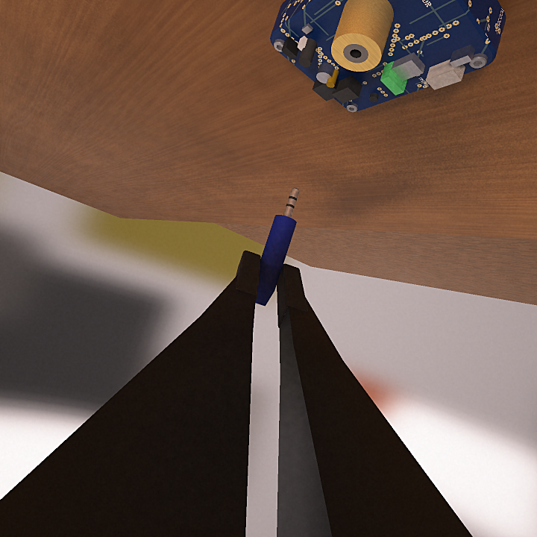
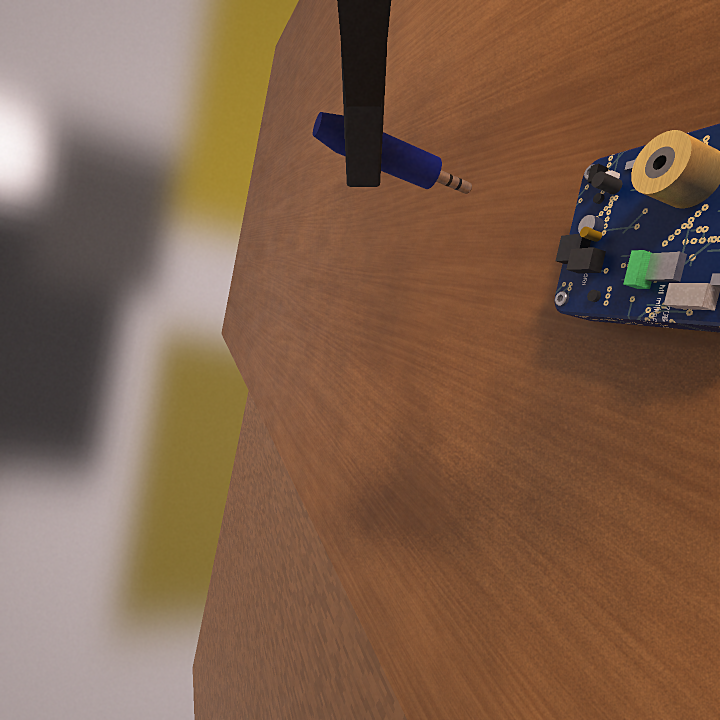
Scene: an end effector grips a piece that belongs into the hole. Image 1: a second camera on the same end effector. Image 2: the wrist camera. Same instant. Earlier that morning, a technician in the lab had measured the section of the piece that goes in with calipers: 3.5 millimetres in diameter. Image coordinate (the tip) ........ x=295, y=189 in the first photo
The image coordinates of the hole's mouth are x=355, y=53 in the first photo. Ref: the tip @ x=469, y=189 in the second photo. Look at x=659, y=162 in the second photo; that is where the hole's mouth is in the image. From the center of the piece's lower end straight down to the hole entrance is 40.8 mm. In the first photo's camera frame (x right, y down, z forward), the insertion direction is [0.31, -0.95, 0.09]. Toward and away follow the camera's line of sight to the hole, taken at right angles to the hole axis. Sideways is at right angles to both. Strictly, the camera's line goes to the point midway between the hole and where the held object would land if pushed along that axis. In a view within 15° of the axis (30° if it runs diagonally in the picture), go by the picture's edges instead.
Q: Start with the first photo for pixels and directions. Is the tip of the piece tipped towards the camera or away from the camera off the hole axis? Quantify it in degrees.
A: away, 3°
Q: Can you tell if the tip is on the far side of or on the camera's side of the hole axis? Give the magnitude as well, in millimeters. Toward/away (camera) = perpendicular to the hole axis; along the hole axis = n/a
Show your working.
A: The first photo: tip at x=295, y=189, hole at x=355, y=53
The second photo: tip at x=469, y=189, hole at x=659, y=162
Let g be the gap along the axis, d the offset away from the first photo's camera, and s the offset to the right in the first photo
s ≈ -5.9 mm
In the first photo it looks 52.0 mm out along the axis: 0.79 g + 0.62 d + 0.02 s = 52.0
In the second photo it looks 27.4 mm across the axis (down is positive): 0.92 d + 0.4 s = 27.4
Solving: g = 40.6 mm, d = 32.3 mm
Answer: far side, 32.3 mm
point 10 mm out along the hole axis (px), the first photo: x=347, y=80
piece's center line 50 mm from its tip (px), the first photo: x=258, y=301
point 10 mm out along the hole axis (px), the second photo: x=635, y=151
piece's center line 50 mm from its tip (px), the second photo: x=320, y=125
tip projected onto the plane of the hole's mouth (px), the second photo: x=566, y=223
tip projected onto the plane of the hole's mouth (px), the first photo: x=324, y=101
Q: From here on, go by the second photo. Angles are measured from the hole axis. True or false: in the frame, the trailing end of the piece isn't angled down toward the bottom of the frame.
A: True
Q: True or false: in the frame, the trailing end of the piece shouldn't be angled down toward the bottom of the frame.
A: False
